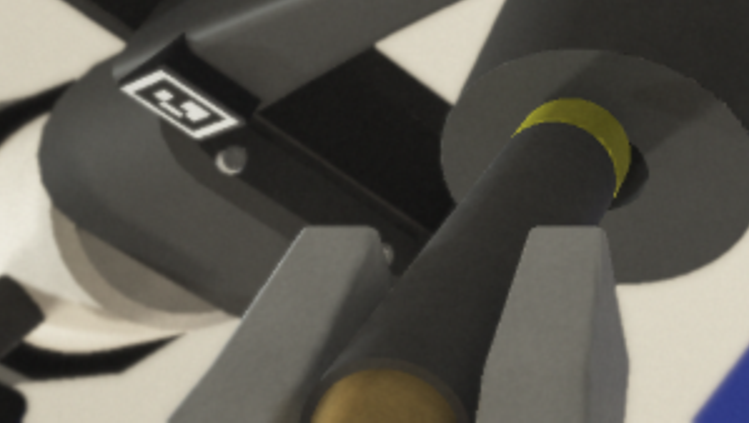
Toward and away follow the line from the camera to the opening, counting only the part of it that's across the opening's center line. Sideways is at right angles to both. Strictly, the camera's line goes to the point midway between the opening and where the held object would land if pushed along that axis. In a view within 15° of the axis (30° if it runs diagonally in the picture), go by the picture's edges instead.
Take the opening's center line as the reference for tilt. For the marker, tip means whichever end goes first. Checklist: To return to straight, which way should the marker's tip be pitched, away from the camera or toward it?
The tip should be pitched 19° toward the camera.

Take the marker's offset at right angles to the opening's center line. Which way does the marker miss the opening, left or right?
left

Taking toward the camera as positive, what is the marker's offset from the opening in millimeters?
6.6 mm

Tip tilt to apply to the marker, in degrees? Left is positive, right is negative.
+7°
